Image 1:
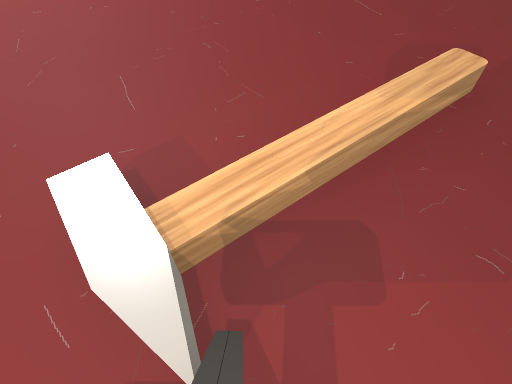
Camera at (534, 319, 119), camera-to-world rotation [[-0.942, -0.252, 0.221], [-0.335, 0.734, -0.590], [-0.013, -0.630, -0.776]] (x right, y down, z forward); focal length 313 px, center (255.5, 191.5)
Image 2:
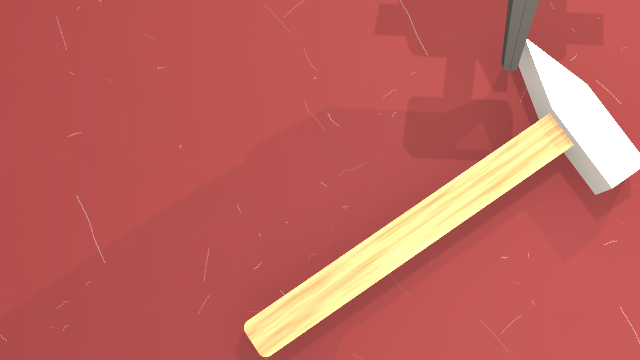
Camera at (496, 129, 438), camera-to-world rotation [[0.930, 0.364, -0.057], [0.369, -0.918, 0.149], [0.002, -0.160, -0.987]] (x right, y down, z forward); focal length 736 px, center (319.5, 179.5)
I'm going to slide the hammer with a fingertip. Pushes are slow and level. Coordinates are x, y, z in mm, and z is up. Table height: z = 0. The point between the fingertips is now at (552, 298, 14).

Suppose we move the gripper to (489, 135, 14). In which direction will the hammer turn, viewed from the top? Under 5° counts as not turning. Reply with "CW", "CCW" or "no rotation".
no rotation
